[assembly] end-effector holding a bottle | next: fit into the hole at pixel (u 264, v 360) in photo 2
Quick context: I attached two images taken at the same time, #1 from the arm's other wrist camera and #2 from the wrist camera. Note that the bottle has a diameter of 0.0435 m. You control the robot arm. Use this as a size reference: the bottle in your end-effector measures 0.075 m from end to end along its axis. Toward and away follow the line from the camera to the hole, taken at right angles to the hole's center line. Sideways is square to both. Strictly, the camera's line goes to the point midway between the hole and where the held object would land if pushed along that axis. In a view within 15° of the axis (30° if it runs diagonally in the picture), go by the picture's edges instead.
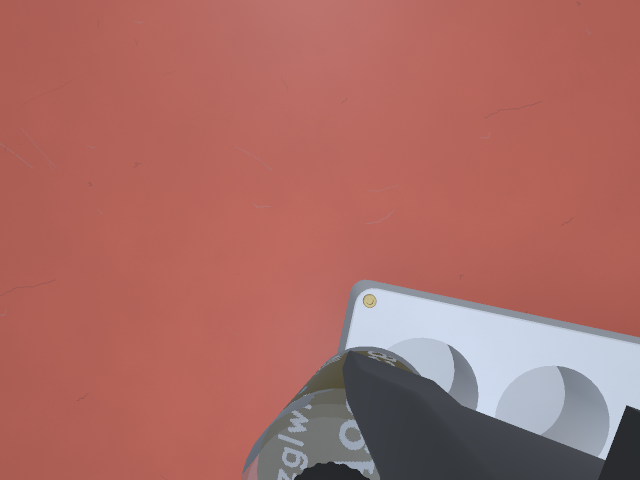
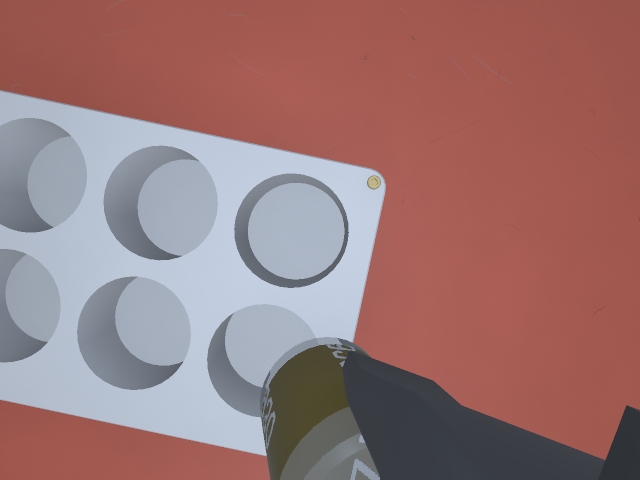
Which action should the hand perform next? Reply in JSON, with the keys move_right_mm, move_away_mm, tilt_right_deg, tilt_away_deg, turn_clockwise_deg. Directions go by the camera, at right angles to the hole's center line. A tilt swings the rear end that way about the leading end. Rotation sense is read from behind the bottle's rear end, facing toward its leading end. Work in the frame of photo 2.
{"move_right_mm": -24.2, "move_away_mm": 0.3, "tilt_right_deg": -13, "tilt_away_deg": -1, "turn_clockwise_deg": 0}
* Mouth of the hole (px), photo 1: (421, 394)
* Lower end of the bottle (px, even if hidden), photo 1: (369, 407)
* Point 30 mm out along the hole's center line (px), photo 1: (442, 429)
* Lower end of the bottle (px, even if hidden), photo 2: (322, 396)
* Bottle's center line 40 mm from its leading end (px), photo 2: (356, 466)
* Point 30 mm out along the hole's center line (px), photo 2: (251, 388)
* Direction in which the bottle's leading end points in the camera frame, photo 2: [-0.21, -0.07, 0.97]
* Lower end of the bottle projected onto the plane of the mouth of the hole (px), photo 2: (322, 372)
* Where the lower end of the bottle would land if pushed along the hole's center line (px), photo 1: (363, 382)
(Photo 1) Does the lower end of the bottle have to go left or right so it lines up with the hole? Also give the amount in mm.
Right, 20 mm
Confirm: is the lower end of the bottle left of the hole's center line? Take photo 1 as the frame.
Yes
